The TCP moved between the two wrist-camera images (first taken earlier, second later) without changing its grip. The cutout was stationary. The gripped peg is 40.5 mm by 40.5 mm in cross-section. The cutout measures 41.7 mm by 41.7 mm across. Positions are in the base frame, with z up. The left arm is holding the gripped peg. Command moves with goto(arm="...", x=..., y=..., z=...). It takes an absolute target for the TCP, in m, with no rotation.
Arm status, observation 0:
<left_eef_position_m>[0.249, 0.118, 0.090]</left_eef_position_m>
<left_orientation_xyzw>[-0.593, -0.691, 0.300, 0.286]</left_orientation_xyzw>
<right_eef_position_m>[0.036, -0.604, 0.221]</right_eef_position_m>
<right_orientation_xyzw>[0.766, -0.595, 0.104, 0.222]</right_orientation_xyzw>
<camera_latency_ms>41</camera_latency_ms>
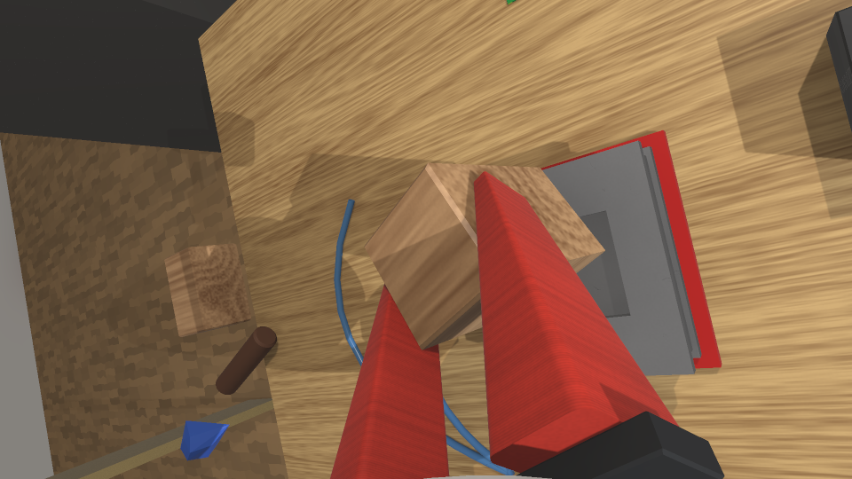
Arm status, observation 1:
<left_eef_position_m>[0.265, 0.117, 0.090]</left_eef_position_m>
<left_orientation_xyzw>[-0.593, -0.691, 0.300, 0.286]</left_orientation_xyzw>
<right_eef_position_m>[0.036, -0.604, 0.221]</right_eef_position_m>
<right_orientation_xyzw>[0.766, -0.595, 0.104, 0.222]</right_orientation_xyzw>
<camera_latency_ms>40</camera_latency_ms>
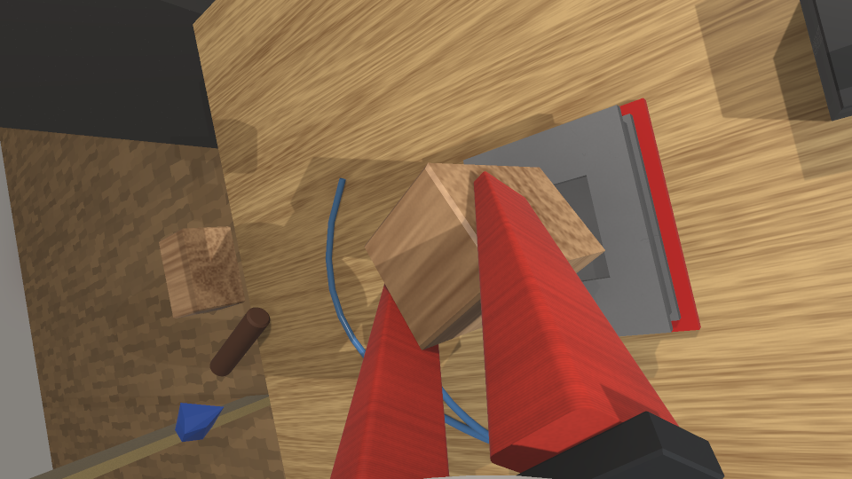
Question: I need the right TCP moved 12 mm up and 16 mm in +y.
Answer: goto(arm="right", x=0.036, y=-0.588, z=0.233)
